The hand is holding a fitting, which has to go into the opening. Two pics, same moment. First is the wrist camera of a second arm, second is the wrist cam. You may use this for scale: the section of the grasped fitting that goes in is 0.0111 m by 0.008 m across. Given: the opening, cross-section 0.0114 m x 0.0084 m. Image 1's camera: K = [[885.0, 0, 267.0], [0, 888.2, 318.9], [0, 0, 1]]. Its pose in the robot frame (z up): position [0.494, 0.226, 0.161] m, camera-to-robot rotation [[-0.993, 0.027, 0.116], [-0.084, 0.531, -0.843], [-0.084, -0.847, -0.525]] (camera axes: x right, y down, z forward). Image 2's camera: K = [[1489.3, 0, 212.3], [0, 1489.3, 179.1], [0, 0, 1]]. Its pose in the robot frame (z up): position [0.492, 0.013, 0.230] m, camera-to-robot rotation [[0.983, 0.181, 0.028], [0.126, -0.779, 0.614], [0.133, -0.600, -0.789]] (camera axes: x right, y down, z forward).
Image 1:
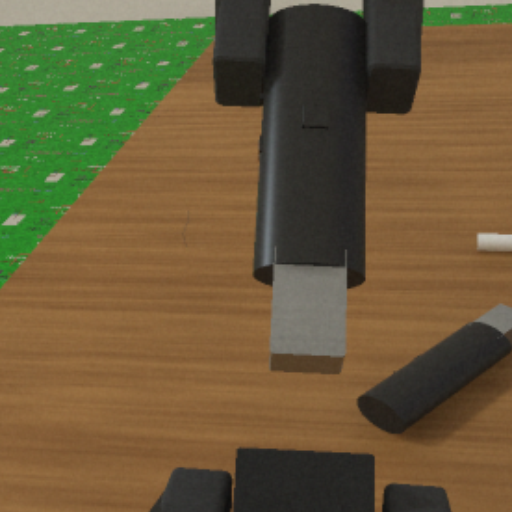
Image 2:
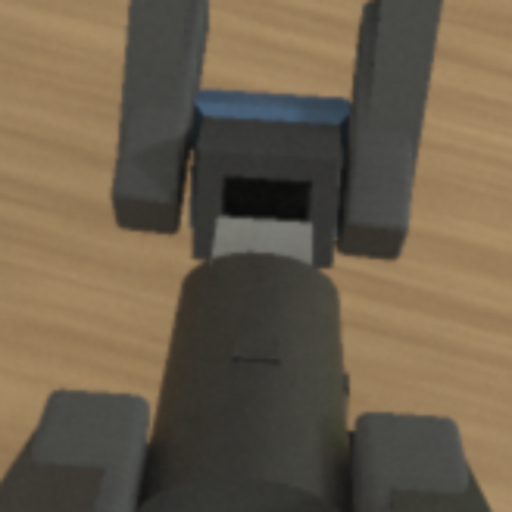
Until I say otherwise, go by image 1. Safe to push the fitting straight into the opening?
Yes. It's lined up and straight, so slide it straight in.
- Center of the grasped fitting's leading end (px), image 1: [306, 364]
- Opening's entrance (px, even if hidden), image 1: [302, 464]
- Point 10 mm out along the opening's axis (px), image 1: [305, 397]
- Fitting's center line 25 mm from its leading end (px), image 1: [310, 218]
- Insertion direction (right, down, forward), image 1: [-0.05, 0.92, -0.40]
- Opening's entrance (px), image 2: [265, 209]
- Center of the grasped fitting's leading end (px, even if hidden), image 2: [262, 250]
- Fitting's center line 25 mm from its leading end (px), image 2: [257, 333]
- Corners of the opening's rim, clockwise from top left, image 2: [223, 175], [312, 181], [307, 242], [219, 236]
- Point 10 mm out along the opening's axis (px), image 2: [263, 235]
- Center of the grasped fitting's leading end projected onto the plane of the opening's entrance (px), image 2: [265, 209]
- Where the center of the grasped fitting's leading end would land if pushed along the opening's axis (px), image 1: [302, 464]
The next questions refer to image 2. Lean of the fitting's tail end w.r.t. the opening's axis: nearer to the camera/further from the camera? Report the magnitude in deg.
0°
